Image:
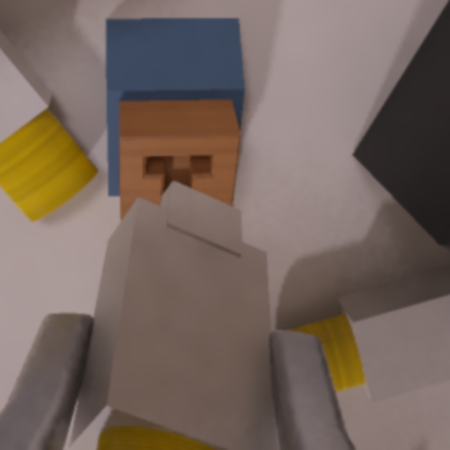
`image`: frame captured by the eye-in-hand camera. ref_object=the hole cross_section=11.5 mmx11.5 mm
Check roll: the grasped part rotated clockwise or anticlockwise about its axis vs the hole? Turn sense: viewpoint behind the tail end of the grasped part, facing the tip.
Clockwise
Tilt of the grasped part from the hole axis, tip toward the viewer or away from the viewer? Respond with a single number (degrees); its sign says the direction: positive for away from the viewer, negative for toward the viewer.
-1
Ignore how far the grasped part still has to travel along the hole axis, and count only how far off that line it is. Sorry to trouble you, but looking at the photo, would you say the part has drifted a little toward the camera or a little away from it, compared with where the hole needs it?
toward
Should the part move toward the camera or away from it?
away
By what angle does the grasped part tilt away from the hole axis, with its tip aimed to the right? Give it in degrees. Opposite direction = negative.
8
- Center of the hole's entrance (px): (178, 183)
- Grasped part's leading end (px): (188, 217)
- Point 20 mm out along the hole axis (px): (189, 270)
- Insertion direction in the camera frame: [-0.06, -0.55, 0.83]
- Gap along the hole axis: 22 mm
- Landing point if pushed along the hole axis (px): (175, 124)
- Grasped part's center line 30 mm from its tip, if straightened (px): (216, 417)
